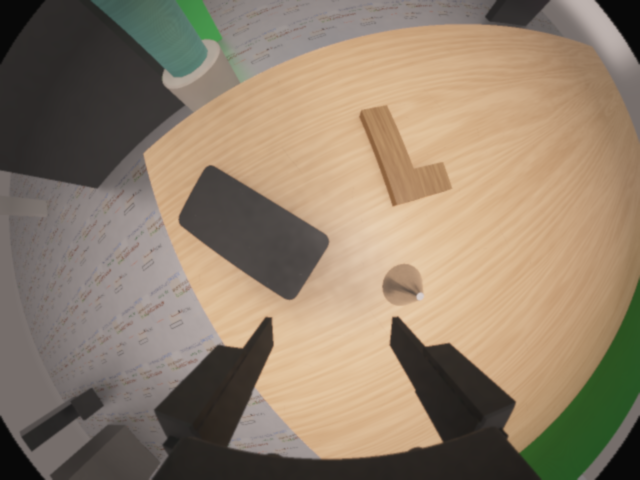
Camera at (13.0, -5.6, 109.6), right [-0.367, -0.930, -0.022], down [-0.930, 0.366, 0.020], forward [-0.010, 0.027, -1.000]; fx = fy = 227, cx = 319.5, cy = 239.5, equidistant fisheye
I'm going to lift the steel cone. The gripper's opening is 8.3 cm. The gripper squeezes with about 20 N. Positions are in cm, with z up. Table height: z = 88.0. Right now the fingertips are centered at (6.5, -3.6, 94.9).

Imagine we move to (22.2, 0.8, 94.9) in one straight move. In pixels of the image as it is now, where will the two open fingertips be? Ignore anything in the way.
(162, 160) and (252, 147)

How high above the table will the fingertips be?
6.9 cm

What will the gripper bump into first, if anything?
Nothing

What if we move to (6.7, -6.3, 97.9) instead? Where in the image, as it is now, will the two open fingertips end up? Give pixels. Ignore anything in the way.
(303, 334) and (441, 327)

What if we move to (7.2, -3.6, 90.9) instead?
(280, 306) and (375, 306)
